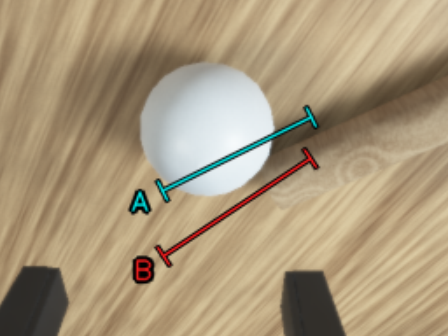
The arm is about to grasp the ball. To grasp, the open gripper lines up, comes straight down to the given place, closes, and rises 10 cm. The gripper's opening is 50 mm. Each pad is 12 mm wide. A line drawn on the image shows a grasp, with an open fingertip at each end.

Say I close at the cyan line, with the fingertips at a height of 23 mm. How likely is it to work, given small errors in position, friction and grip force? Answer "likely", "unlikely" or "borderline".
likely
